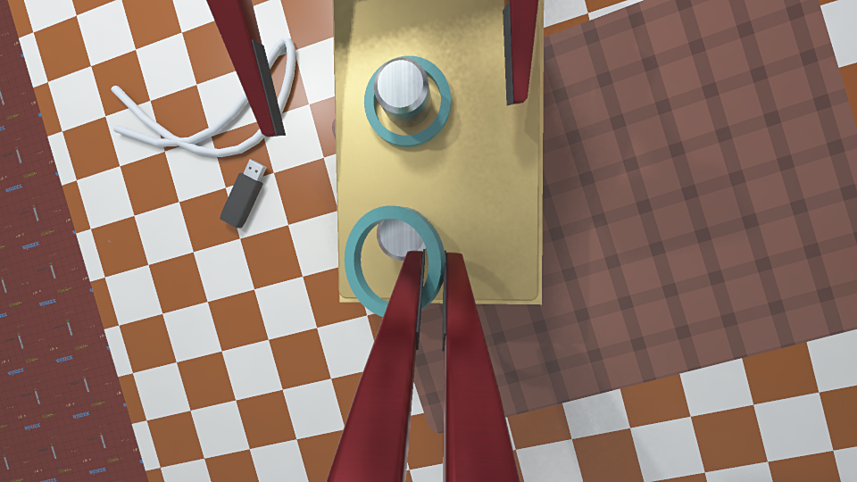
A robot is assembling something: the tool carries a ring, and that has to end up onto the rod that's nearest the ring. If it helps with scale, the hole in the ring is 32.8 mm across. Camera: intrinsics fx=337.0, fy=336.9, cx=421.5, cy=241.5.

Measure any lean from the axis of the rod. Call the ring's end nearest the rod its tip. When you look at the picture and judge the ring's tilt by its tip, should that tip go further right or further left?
The tip should go further left.

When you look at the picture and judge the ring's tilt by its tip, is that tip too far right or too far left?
The tip is too far right.

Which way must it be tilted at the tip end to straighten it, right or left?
left

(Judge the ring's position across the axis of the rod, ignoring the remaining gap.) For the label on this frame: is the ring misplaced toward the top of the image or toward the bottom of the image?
Bottom

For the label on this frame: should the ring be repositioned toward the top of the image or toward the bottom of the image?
Top

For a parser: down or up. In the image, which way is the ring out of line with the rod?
down
